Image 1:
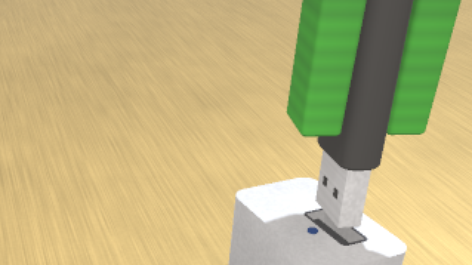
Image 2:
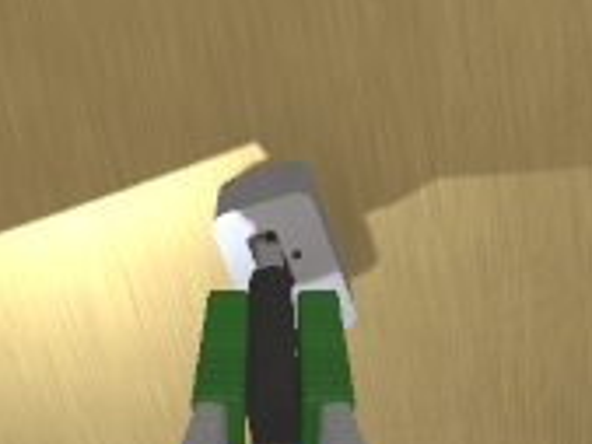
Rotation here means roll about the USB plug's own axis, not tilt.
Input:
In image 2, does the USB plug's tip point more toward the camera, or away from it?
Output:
Away
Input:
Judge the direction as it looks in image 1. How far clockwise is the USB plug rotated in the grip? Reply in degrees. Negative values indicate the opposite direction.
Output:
-4
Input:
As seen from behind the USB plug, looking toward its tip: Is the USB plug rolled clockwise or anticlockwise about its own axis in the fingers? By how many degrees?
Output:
Anticlockwise, 4°
